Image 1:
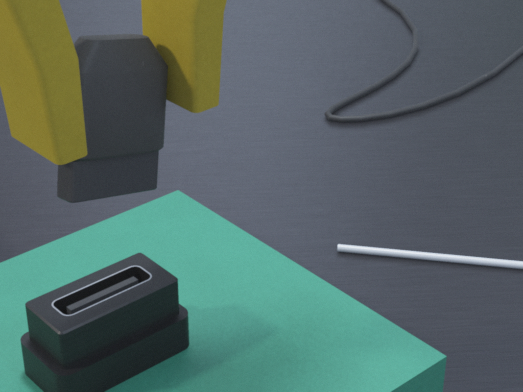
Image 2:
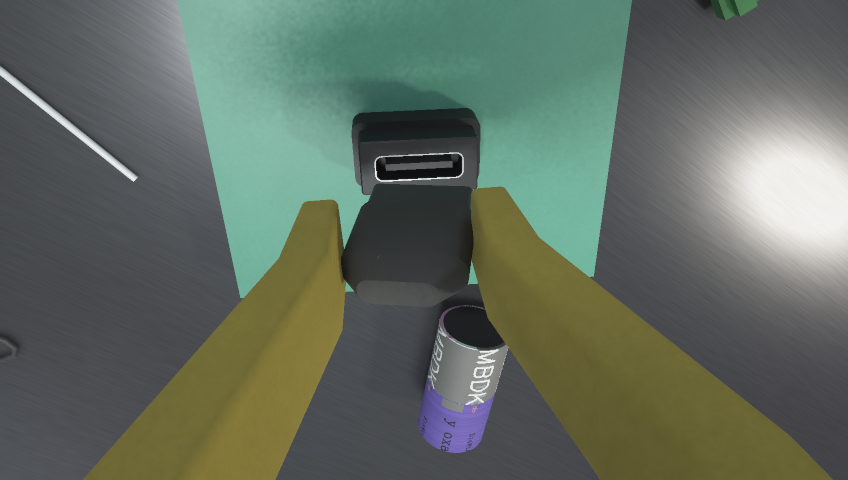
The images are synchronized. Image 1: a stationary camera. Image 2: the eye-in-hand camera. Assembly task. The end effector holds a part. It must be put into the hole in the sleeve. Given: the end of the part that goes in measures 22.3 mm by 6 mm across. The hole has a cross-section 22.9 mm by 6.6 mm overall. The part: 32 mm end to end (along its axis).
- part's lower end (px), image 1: (108,192)
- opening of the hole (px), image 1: (102,290)
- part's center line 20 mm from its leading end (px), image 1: (111,98)
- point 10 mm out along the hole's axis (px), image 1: (99,252)
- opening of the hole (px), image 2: (419,167)
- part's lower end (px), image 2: (423,195)
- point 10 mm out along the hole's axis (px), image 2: (422,182)
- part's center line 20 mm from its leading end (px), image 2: (408,251)
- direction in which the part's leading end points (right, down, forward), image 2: [0.14, -0.60, 0.78]
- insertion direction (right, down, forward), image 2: [-0.07, -0.49, 0.87]
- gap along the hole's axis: 26.5 mm
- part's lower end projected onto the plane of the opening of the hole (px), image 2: (415,152)
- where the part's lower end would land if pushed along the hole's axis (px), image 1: (116,296)
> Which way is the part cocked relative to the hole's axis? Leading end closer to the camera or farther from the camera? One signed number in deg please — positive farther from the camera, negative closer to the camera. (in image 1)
-13
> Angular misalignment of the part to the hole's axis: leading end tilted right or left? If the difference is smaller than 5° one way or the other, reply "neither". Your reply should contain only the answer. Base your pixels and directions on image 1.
left
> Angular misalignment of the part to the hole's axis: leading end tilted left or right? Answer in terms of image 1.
left
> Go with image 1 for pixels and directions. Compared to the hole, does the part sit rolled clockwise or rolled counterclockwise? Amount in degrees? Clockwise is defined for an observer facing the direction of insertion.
1° counterclockwise
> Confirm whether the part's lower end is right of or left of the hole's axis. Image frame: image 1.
right
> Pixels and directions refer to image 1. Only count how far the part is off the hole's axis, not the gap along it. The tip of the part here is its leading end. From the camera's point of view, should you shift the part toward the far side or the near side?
The far side
